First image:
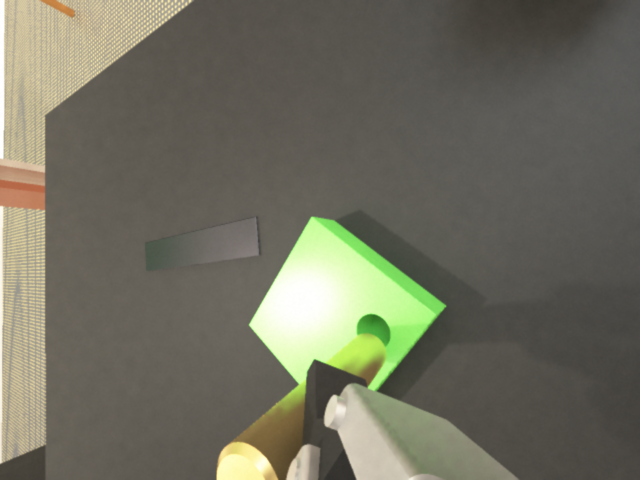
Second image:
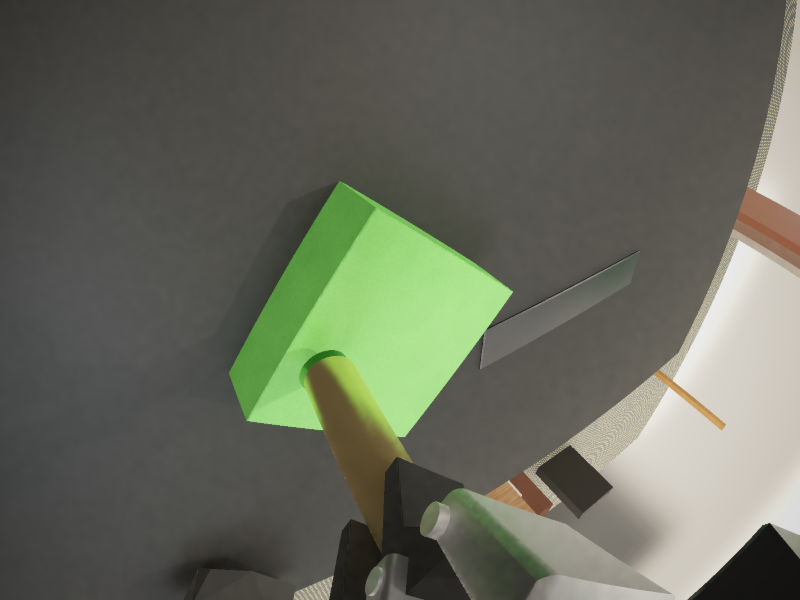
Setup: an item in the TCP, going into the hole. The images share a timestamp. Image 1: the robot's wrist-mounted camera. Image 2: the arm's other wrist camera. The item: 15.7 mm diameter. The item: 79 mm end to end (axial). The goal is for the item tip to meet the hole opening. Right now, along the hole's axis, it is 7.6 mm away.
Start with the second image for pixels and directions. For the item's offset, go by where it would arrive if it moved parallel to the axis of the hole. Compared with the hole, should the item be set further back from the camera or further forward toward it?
Further back
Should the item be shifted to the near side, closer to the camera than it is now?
No
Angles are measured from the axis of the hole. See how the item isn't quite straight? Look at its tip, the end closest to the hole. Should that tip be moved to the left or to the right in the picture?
Left
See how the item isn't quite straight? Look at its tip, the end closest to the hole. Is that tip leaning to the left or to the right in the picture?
Right
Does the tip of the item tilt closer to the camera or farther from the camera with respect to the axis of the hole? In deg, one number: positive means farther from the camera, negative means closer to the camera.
+3
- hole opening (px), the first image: [372, 332]
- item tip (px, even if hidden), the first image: [369, 350]
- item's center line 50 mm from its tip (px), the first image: [314, 410]
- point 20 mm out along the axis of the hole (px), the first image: [353, 344]
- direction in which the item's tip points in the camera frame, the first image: [0.45, -0.01, 0.89]
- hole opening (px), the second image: [324, 371]
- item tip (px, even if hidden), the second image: [329, 374]
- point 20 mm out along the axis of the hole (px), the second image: [352, 416]
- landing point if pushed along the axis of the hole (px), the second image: [318, 358]
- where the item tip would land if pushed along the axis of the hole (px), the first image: [375, 346]
